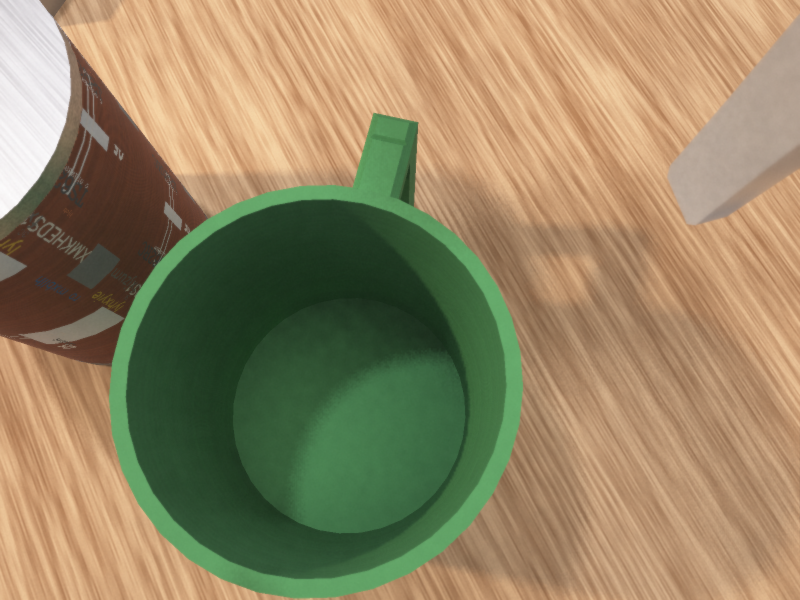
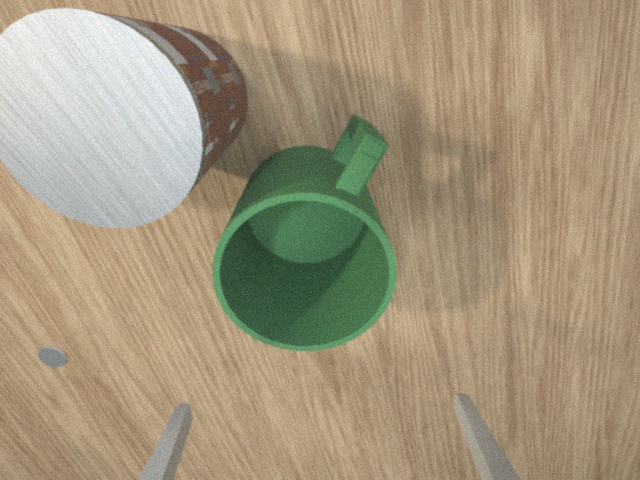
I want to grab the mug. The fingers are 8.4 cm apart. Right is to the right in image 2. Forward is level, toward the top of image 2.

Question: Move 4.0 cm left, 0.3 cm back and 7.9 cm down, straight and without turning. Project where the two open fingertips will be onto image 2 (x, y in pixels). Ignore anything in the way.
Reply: (155, 284) and (322, 279)

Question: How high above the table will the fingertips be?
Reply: 8.2 cm

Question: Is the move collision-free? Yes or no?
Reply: Yes
